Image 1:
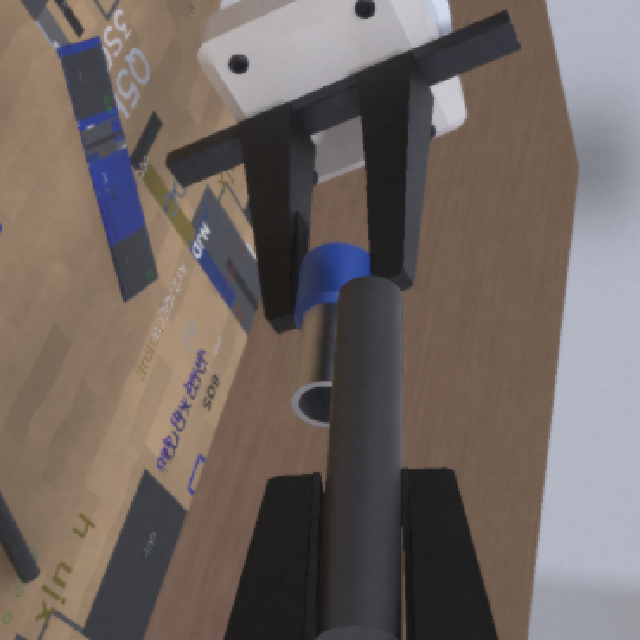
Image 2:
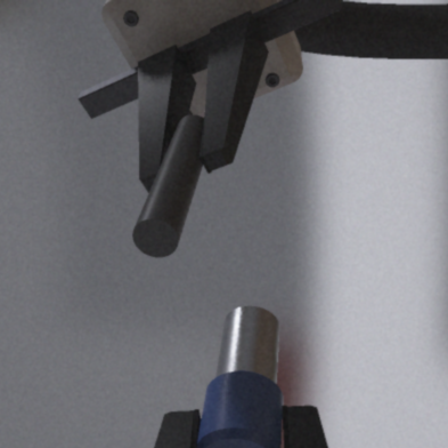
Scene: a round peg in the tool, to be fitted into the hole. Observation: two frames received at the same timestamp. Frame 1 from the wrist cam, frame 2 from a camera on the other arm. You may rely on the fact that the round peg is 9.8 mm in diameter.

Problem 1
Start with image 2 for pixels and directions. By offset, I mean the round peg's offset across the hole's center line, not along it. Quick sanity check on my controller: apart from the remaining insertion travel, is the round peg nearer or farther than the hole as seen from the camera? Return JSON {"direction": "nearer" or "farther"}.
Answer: {"direction": "nearer"}

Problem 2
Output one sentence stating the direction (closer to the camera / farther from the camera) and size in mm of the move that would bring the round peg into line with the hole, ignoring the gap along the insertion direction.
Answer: Move it 17.5 mm farther from the camera.

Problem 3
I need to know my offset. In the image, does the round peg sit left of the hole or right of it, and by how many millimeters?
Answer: Left of it, 24.2 mm

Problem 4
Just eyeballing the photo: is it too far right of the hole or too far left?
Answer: It's too far left.

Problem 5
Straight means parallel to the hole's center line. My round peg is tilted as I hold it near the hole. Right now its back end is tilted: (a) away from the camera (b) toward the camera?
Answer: a

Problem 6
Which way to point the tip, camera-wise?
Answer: Away from the camera.

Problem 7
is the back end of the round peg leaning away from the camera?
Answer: yes
